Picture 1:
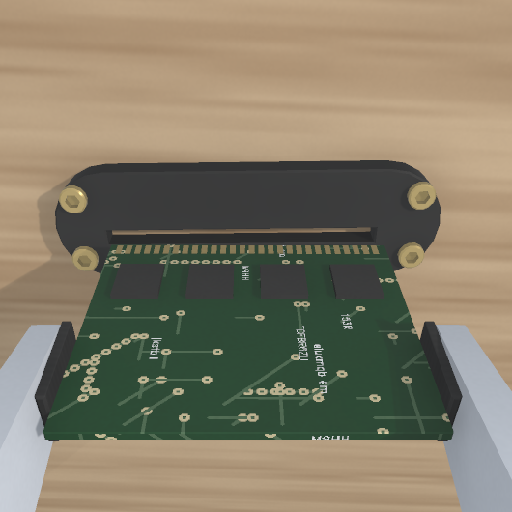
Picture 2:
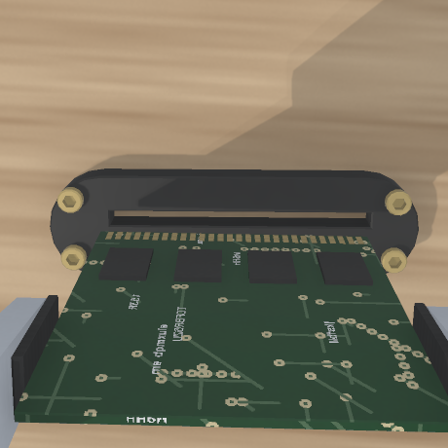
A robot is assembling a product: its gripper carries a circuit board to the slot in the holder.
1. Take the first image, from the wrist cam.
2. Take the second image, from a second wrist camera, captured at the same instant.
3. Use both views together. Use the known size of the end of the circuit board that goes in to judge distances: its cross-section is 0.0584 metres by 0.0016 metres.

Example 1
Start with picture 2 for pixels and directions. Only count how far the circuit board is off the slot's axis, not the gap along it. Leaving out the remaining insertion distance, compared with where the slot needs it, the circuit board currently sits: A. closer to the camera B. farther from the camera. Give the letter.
B
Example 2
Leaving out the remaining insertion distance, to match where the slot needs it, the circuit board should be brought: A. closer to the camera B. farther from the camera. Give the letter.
A
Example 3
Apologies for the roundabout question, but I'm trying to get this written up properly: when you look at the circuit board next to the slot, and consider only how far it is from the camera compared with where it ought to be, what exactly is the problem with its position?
It's too far from the camera
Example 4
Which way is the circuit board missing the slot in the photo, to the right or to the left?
It's missing it to the left.
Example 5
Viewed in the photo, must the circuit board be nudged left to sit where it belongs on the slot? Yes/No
No
